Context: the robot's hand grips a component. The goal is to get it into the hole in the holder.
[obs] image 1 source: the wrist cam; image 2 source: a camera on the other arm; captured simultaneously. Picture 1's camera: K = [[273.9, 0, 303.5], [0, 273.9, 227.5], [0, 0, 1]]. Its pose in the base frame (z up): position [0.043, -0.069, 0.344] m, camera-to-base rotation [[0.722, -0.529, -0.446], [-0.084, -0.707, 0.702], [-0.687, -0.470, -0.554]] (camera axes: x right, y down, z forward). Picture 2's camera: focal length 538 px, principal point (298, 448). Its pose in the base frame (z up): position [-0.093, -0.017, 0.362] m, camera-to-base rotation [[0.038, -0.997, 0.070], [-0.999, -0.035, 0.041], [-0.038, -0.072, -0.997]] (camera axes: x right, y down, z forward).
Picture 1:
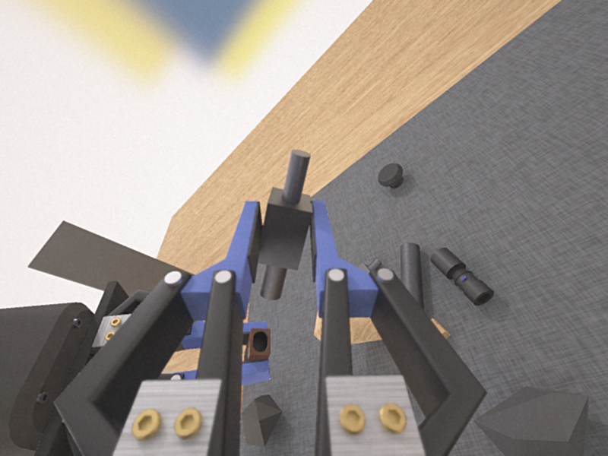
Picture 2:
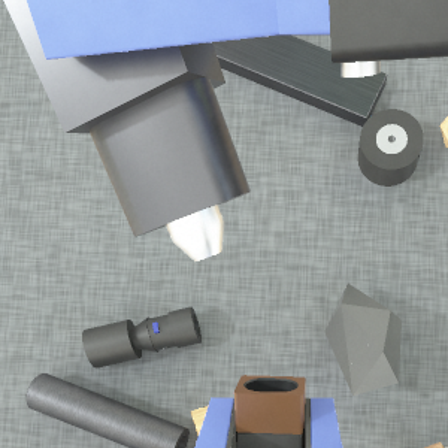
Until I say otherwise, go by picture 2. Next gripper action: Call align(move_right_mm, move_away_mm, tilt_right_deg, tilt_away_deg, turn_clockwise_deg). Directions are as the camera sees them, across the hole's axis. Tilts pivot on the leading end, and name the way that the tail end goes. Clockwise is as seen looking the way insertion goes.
align(11.6, -2.0, 20, -4, -9)
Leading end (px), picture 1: (269, 296)
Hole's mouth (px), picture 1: (260, 341)
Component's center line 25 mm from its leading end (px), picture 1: (278, 254)
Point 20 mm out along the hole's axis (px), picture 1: (266, 324)
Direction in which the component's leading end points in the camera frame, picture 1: [-0.23, 0.89, 0.39]
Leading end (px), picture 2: (208, 256)
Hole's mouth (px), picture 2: (271, 384)
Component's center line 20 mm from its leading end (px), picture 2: (163, 142)
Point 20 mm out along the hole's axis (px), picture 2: (269, 287)
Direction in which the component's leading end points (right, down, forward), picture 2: [0.33, 0.85, 0.41]
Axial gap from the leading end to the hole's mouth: 25 mm
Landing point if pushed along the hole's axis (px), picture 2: (216, 382)
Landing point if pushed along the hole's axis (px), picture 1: (261, 320)
